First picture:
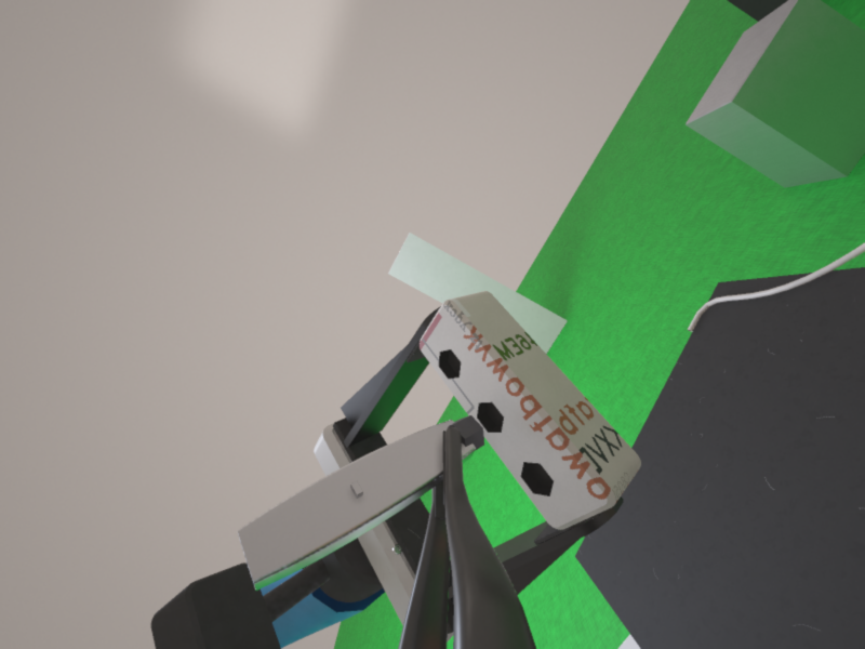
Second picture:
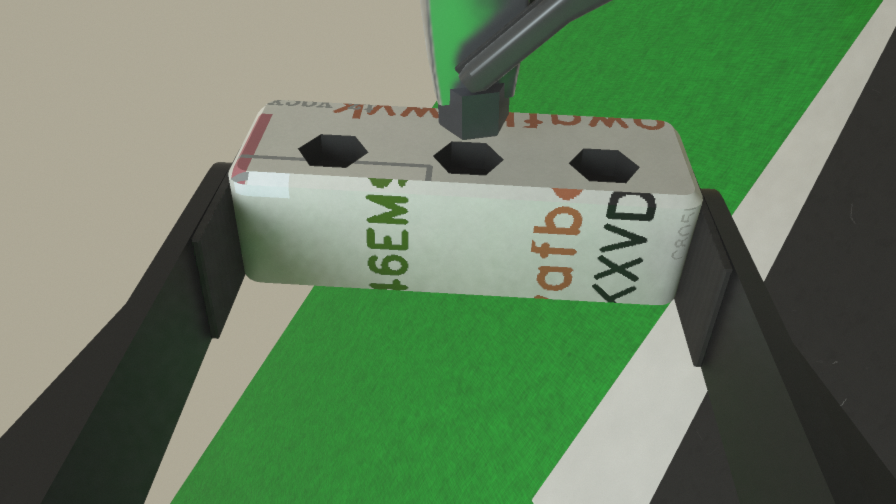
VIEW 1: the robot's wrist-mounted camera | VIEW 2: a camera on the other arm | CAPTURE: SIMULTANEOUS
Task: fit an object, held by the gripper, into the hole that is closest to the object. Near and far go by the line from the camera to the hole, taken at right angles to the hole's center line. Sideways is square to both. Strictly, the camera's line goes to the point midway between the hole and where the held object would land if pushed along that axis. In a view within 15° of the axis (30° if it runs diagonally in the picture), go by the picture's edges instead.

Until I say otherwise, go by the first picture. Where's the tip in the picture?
(473, 430)
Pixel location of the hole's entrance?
(489, 417)
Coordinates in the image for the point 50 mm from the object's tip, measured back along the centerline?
(336, 508)
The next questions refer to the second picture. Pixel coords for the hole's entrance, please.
(468, 157)
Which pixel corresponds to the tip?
(473, 121)
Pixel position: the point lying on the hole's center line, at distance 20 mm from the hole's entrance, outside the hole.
(474, 53)
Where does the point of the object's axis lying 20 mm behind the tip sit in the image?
(474, 12)
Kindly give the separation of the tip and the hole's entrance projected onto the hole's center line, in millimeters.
8 mm
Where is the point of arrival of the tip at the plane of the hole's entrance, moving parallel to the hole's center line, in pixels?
(471, 163)
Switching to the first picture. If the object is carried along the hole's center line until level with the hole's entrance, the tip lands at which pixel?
(488, 421)
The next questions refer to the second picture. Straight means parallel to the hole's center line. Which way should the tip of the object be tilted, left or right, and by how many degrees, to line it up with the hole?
Left, 3 degrees
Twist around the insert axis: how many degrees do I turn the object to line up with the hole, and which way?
13°, clockwise
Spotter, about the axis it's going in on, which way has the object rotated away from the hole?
Counterclockwise
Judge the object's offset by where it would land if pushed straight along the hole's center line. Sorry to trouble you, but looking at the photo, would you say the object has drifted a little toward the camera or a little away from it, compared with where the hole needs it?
toward
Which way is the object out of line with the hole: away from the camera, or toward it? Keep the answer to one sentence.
It is out of line toward the camera.
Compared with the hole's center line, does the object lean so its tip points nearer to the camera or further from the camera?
Further
